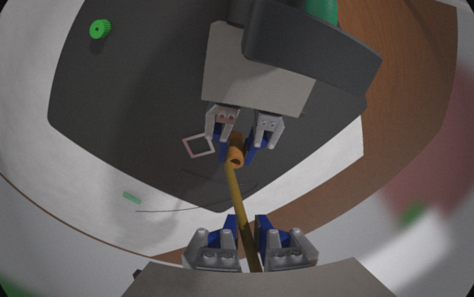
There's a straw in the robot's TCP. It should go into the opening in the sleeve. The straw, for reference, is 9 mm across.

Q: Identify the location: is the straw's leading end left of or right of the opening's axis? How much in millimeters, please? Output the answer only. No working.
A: left, 8 mm

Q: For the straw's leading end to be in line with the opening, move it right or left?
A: right

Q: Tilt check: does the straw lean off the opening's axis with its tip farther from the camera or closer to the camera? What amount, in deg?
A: farther, 3°

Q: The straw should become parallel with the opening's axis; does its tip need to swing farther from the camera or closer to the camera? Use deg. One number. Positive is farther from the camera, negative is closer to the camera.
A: -3

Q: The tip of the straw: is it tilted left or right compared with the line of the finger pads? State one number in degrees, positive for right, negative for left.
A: -13

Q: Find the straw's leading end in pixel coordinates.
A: (228, 164)

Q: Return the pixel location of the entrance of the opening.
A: (235, 162)

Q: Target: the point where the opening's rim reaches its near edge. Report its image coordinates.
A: (235, 158)

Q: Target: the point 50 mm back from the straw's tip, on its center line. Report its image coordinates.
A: (237, 202)

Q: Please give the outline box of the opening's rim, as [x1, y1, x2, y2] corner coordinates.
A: [229, 158, 240, 166]

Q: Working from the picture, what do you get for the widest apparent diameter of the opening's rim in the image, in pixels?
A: 11 px

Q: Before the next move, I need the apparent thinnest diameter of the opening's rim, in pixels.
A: 8 px

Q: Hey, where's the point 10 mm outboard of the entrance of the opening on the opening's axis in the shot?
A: (235, 169)

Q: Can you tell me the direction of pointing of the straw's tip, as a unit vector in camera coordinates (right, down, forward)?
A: [-0.21, -0.60, 0.77]

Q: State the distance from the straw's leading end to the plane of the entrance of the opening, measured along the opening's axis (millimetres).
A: 2 mm

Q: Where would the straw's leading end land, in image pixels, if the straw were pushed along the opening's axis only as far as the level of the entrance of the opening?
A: (228, 163)

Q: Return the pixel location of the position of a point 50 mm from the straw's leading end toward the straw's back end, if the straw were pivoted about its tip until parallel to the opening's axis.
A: (226, 205)
